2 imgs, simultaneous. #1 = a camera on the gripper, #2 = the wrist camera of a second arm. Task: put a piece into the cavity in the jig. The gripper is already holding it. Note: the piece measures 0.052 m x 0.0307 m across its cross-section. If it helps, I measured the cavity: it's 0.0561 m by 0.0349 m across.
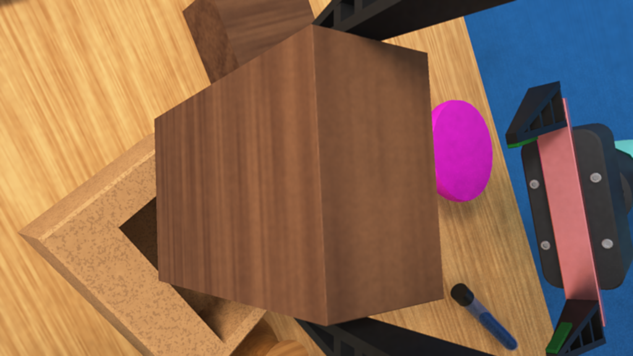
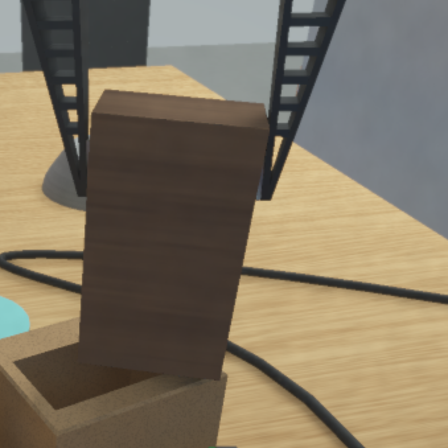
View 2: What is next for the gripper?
Turn the piece 39° counterclockwise, as seen from its tail end. Move the piece 19.8 mm left and 4.0 mm closer to the camera. Then guide it straight in.
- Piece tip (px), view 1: [201, 198]
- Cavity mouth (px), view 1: [211, 252]
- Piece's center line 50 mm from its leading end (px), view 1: [278, 187]
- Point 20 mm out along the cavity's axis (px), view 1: [238, 257]
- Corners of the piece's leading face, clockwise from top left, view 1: [153, 119], [239, 125], [244, 269], [158, 280]
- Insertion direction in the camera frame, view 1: [-0.61, 0.05, 0.79]
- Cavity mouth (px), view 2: [98, 364]
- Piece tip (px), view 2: [151, 350]
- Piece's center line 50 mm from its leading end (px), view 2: [166, 225]
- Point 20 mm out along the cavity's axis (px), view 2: [99, 318]
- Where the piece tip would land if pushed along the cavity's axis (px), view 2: [150, 361]
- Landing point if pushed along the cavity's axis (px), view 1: [195, 198]
